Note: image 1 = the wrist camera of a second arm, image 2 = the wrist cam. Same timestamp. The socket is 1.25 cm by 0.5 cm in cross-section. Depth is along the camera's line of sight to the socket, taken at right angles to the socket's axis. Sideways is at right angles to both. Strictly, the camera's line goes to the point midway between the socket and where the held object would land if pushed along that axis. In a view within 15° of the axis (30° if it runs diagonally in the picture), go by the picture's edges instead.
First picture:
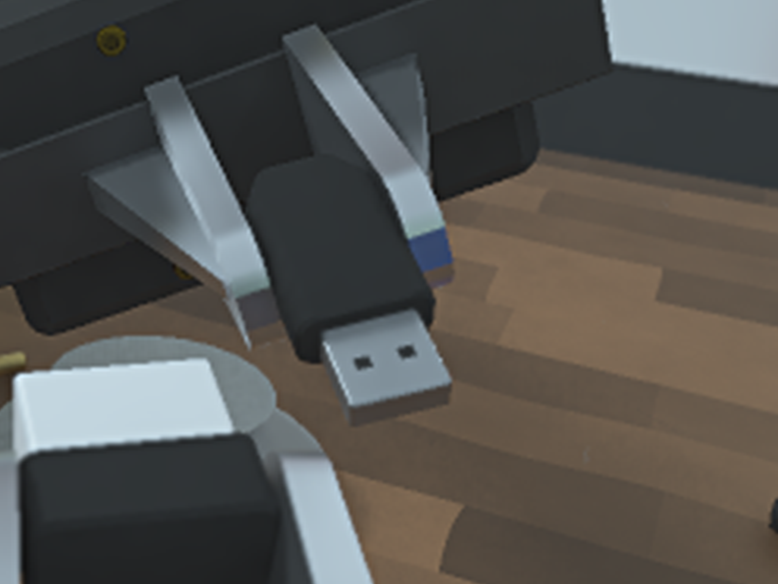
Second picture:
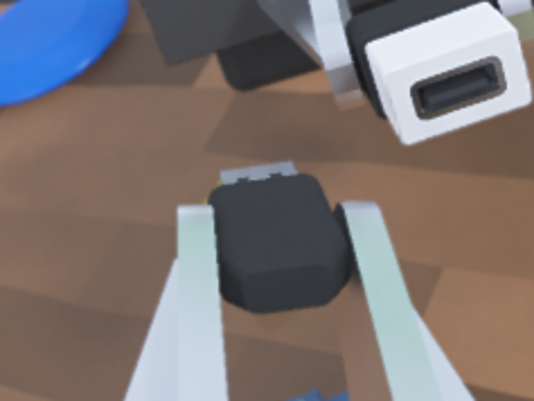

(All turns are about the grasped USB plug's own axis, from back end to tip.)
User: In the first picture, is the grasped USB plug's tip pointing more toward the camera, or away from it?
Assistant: Toward
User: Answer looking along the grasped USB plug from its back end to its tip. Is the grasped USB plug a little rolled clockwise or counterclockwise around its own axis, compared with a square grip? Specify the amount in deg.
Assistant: Counterclockwise, 7.4 degrees
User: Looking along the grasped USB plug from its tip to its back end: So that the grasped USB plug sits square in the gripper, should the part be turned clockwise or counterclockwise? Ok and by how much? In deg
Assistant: Counterclockwise, 7.4 degrees
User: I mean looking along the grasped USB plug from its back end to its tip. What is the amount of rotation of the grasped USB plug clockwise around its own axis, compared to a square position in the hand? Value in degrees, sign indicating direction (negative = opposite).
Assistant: -7.4
